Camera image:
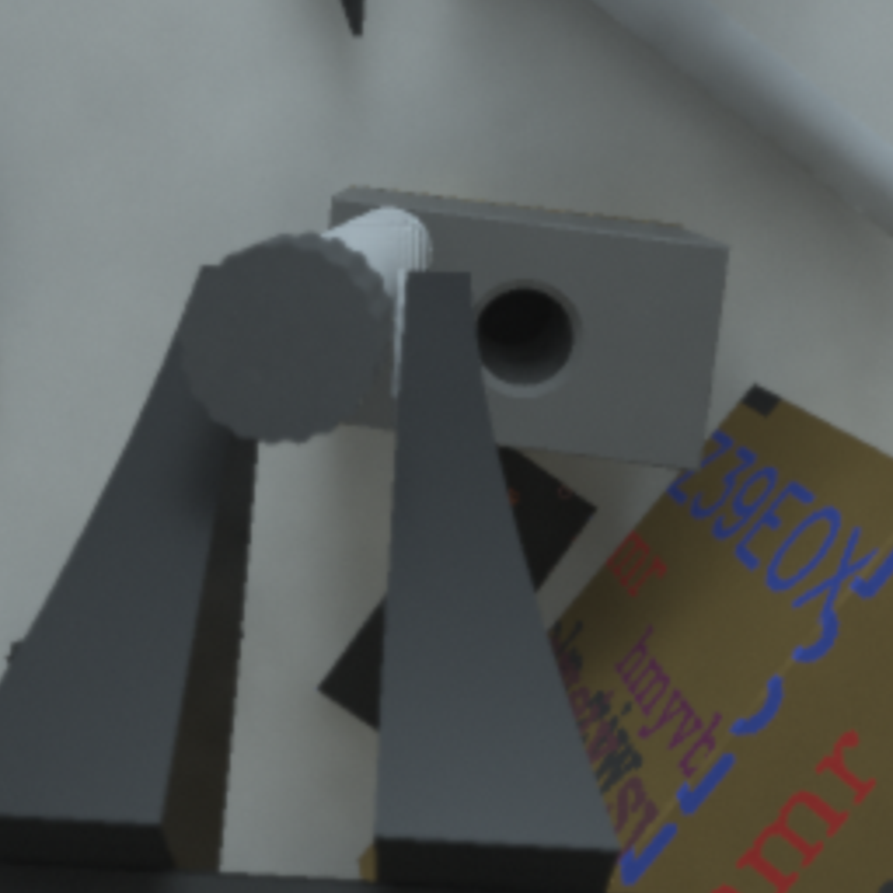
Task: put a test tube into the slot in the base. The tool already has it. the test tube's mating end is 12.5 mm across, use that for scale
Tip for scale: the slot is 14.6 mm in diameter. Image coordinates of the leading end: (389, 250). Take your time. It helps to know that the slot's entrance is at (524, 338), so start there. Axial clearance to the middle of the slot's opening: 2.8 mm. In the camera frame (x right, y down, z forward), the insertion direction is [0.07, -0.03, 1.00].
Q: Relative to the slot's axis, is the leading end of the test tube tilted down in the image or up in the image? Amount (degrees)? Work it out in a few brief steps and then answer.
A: Leading end at (389, 250)
50 mm back along its center line: (350, 282)
If it were straight, that would be at (371, 284)
The difference has a component of 1.8 px up in the image
At about 9.05 px/mm, that's 1.8 / 9.05 = 0.2 mm
Its rear end leans asin(0.2 / 50) = 0° that way
Final answer: 0°

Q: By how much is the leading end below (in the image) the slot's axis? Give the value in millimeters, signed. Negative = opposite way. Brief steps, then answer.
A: Leading end at (389, 250), slot at (524, 338)
Gap along the axis ≈ 2.8 mm
Pushed straight in, it lands at (389, 248)
Its miss has a component of 88.7 px up in the image
Scale that way ≈ 6.81 px/mm
Offset = 88.7 / 6.81 = 13.0 mm
Final answer: -13.0

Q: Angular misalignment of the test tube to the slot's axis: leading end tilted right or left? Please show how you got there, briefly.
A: Leading end at (389, 250)
50 mm back along its center line: (350, 282)
If it were straight, that would be at (371, 284)
The difference has a component of 21.2 px left
At about 9.05 px/mm, that's 21.2 / 9.05 = 2.3 mm
Its rear end leans asin(2.3 / 50) = 3° that way, so its leading end points right
Final answer: right

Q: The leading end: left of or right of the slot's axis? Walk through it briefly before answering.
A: Leading end at (389, 250), slot at (524, 338)
Gap along the axis ≈ 2.8 mm
Pushed straight in, it lands at (389, 248)
Its miss has a component of 134.7 px left
Scale that way ≈ 6.84 px/mm
Offset = 134.7 / 6.84 = 19.7 mm
Final answer: left

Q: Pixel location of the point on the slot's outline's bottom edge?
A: (524, 388)

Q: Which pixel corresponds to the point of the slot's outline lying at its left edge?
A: (474, 338)

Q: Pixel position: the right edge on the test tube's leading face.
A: (427, 250)

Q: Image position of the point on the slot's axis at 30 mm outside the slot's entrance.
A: (537, 371)

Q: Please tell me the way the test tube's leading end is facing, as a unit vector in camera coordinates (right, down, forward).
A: [0.11, -0.02, 0.99]

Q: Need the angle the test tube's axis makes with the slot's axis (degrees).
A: 3
